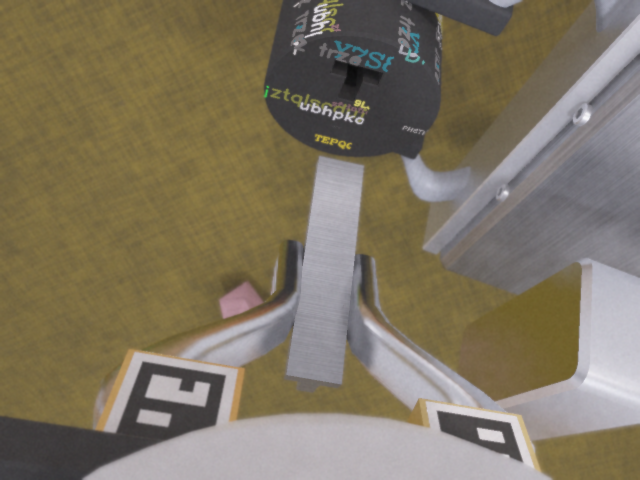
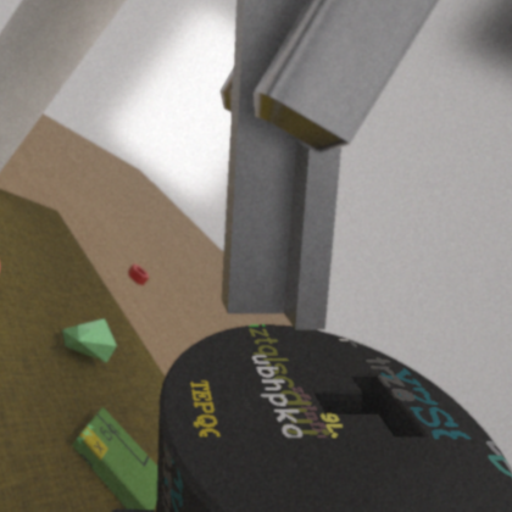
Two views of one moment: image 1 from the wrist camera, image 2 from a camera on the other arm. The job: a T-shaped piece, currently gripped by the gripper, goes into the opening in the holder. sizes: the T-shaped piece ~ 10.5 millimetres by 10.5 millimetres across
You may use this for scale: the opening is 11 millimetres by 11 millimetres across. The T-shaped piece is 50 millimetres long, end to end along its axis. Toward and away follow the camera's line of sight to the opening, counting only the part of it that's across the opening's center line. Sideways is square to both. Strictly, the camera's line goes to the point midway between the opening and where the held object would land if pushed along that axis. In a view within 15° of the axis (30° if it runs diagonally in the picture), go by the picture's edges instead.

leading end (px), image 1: x=336, y=173
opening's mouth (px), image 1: x=352, y=84
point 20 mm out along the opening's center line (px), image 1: x=343, y=155
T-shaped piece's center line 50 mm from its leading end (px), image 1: x=309, y=383
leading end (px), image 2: x=265, y=306
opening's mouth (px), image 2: x=359, y=401
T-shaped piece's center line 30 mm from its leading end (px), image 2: x=281, y=66
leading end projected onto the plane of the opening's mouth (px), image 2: x=258, y=410
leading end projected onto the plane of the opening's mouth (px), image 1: x=342, y=125
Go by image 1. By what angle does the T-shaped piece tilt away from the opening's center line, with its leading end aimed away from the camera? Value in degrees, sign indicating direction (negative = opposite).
0
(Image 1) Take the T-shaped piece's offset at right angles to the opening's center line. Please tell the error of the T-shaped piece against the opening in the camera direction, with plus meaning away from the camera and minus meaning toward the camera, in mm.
+14.4 mm
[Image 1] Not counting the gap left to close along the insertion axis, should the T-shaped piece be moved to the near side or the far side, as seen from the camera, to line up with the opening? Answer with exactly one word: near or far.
near
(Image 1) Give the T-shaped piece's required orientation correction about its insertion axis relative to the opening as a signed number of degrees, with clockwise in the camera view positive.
2°
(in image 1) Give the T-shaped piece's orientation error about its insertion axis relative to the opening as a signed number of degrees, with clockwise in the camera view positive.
-2°
